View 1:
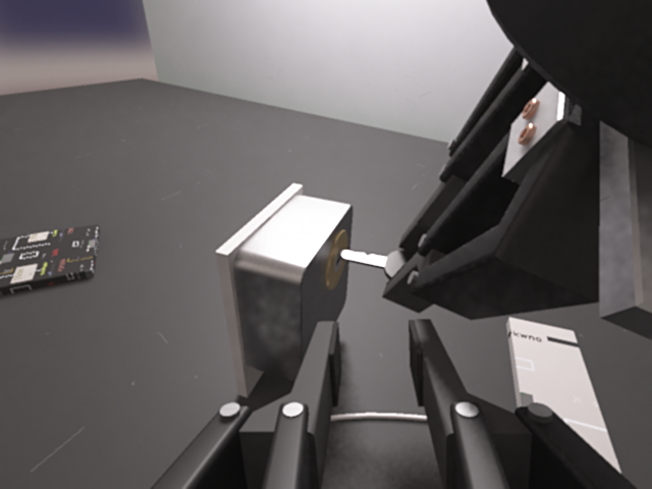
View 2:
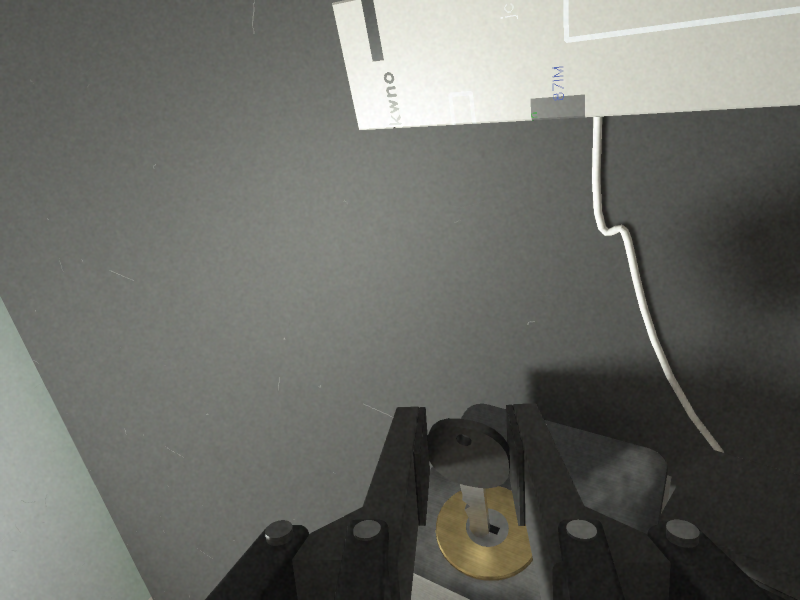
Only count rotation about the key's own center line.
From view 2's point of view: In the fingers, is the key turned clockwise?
Yes

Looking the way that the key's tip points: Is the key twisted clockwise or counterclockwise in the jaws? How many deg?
Clockwise, 17°
